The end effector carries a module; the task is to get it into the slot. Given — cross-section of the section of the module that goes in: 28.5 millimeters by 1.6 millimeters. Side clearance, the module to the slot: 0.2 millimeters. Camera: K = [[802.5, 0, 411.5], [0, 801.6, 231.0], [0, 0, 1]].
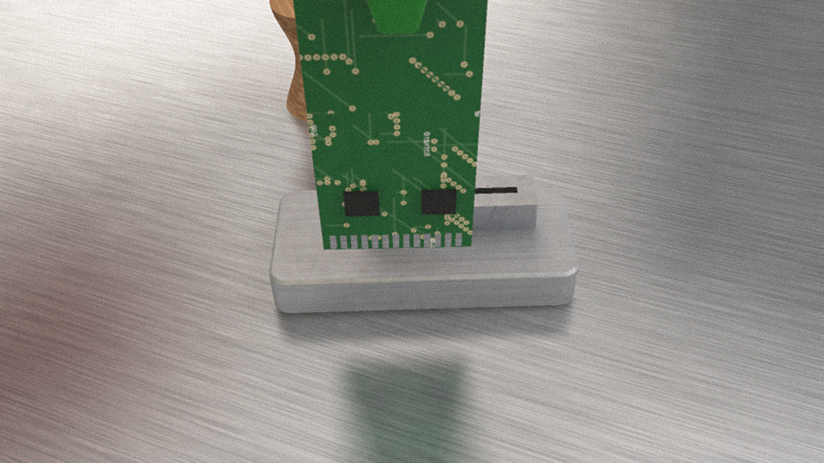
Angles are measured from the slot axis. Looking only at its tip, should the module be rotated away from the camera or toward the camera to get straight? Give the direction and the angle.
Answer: Toward the camera, 2°
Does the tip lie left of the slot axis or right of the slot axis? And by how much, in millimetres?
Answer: Left, 10.6 mm
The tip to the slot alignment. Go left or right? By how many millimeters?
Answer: Right, 10.6 mm
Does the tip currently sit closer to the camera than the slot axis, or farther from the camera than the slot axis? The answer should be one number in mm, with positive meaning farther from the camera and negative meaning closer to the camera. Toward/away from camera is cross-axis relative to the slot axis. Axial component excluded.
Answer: -17.7
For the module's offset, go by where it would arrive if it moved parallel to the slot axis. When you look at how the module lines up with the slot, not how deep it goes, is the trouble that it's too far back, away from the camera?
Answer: No
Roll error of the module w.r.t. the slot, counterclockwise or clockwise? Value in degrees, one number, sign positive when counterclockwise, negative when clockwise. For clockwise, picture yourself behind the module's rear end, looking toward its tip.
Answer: 0
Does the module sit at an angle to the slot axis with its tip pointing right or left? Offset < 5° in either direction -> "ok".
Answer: ok
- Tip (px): (397, 245)
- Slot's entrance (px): (449, 191)
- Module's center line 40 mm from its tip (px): (392, 72)
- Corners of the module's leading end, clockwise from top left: (324, 244), (470, 241), (471, 247), (323, 250)
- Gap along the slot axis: 1.8 mm
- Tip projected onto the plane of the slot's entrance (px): (397, 252)
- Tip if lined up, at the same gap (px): (449, 185)
